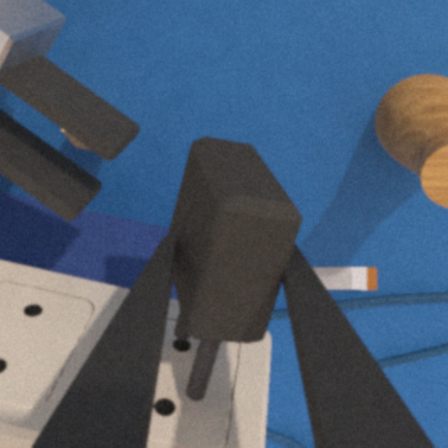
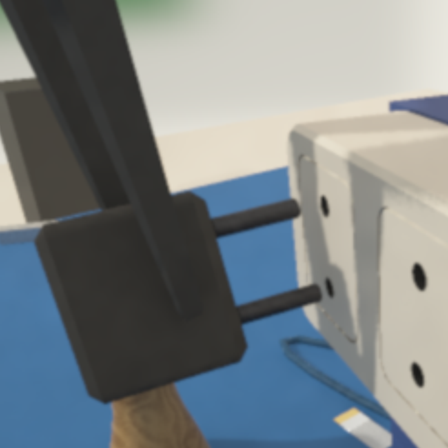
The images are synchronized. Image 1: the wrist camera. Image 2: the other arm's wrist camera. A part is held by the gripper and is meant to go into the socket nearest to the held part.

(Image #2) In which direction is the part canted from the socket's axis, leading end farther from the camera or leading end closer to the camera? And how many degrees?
6.7 degrees closer

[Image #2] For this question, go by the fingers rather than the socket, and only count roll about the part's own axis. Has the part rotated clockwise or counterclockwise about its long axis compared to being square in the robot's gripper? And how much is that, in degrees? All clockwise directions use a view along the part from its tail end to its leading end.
12.6 degrees counterclockwise

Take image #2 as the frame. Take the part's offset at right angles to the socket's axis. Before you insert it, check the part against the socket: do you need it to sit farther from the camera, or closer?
Closer

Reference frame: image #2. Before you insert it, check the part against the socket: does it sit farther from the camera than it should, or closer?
Farther

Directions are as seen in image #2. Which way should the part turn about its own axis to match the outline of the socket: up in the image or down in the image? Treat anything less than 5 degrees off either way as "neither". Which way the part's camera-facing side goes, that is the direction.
Down

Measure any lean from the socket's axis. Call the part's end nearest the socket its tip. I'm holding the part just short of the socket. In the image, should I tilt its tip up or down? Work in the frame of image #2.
Down
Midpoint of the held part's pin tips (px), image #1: [187, 363]
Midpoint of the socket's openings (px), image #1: [173, 373]
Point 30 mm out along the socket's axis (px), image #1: [192, 266]
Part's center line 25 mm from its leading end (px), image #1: [214, 270]
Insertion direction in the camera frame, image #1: [-0.16, 0.93, 0.32]
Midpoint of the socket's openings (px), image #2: [327, 248]
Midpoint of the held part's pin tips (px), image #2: [309, 250]
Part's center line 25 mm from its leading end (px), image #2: [194, 281]
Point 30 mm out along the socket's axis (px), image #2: [187, 278]
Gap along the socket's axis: 3 mm
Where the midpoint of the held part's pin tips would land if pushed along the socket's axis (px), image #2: [322, 247]
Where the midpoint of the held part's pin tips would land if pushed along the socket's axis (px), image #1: [185, 374]

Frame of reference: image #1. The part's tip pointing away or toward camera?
toward

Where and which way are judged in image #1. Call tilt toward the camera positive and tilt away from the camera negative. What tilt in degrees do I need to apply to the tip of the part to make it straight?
-5.4°

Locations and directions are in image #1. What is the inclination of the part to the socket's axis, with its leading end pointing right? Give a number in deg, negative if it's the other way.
-5.1

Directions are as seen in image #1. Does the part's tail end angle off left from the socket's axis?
No
